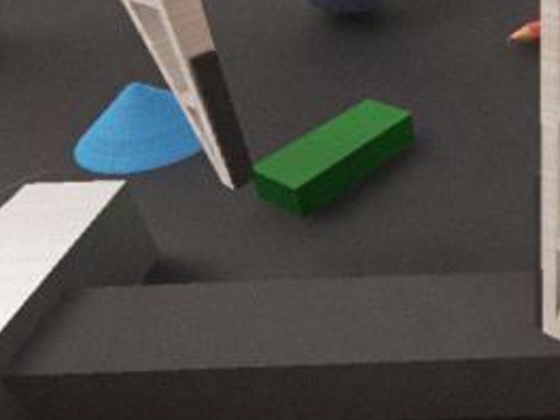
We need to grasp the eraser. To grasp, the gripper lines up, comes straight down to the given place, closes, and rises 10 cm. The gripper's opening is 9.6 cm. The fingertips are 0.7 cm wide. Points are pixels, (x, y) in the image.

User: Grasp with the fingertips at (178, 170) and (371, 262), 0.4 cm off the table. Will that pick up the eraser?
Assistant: No.
